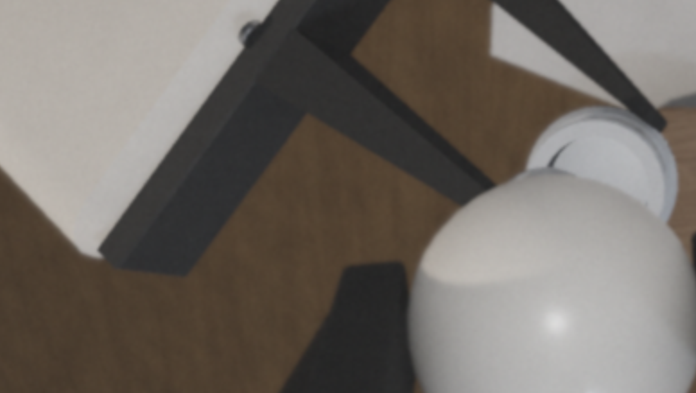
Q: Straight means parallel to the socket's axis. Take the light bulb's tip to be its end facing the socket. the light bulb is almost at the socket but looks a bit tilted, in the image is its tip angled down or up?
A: its tip is angled up.
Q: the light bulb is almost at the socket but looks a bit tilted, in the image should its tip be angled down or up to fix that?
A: its tip should be angled down.
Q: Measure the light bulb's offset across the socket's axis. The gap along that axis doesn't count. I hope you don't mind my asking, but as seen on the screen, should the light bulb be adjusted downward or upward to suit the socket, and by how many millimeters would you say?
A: Upward, 1.6 mm
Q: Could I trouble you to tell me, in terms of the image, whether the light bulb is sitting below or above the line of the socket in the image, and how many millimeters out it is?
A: Below, 1.6 mm
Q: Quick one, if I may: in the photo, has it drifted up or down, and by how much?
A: Down, 1.6 mm
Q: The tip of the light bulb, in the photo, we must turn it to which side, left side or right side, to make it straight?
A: right
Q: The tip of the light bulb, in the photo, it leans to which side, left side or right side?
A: left
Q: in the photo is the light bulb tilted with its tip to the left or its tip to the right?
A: left
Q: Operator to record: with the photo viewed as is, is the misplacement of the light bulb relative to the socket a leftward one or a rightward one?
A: Leftward
